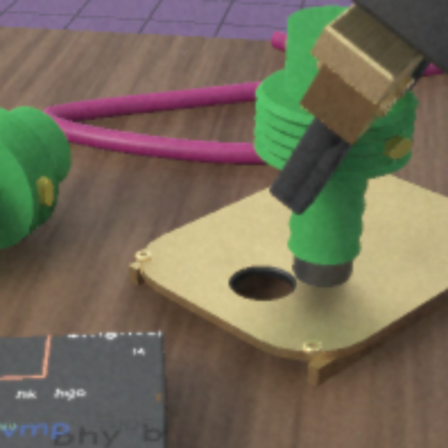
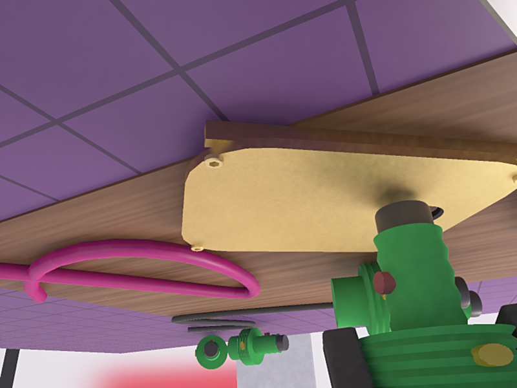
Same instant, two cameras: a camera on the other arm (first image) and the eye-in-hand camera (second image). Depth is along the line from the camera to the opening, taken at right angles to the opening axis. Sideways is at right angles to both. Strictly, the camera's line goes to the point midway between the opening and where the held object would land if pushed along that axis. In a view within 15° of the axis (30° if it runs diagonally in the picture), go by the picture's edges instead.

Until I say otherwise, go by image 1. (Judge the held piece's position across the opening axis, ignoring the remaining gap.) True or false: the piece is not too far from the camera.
False

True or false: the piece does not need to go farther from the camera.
True

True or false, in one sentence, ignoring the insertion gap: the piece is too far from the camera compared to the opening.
True, it is too far from the camera.

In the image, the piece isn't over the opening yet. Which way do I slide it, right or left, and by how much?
Left, 14.1 mm

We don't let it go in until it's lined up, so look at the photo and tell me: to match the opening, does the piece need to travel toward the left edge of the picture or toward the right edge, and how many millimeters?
Toward the left edge, 14.1 mm

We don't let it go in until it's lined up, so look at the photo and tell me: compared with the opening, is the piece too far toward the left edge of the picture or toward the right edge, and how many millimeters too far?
Toward the right edge, 14.1 mm
